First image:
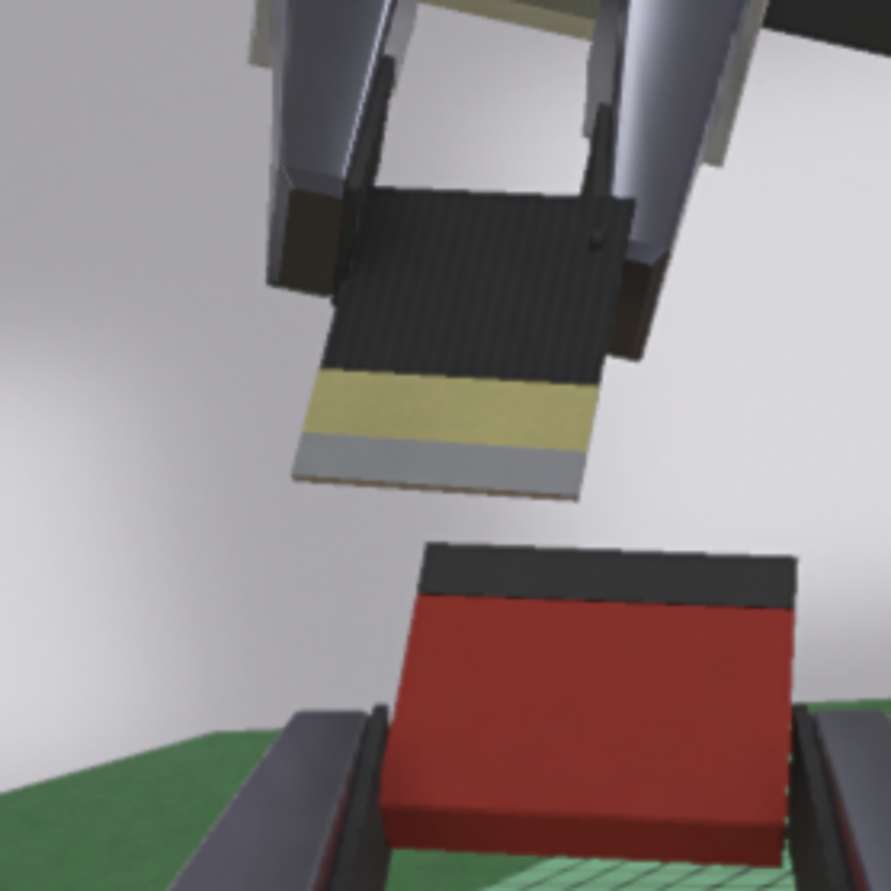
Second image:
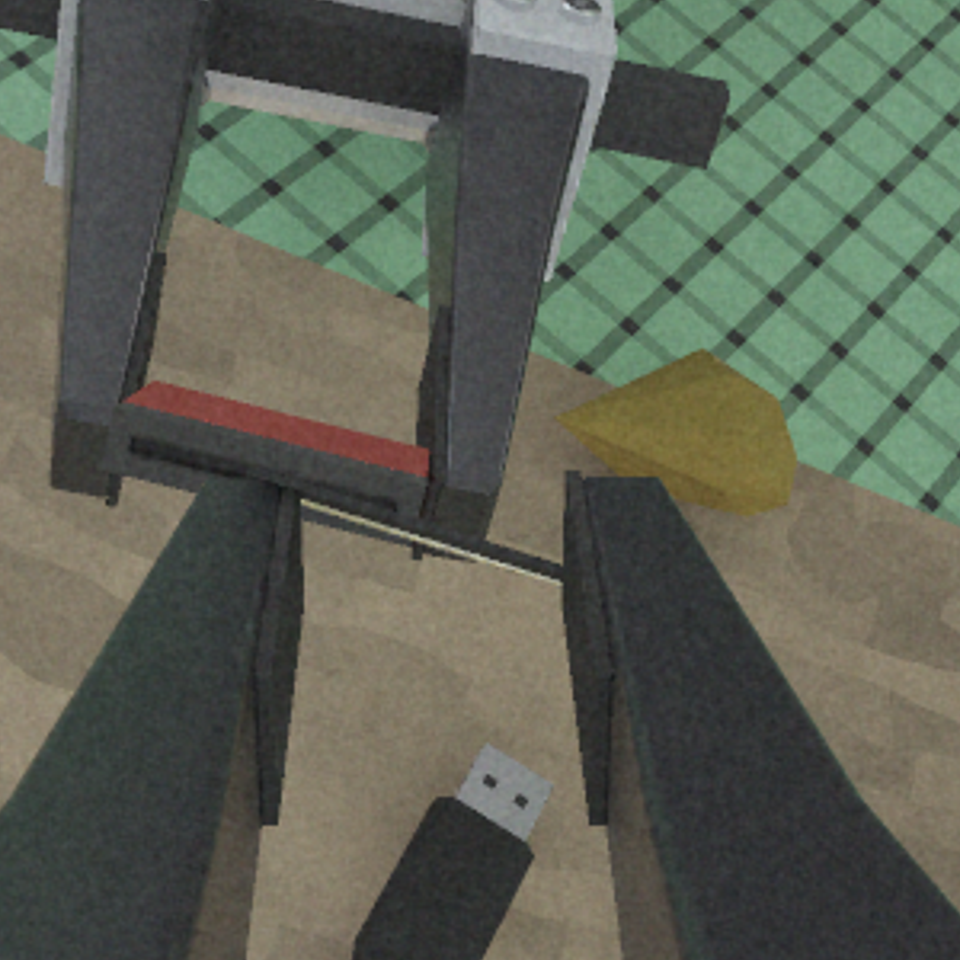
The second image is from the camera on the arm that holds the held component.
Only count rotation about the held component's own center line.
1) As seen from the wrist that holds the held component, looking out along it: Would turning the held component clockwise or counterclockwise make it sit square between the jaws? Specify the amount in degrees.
18° counterclockwise

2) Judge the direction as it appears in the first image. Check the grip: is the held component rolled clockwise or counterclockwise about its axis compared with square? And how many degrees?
18° counterclockwise
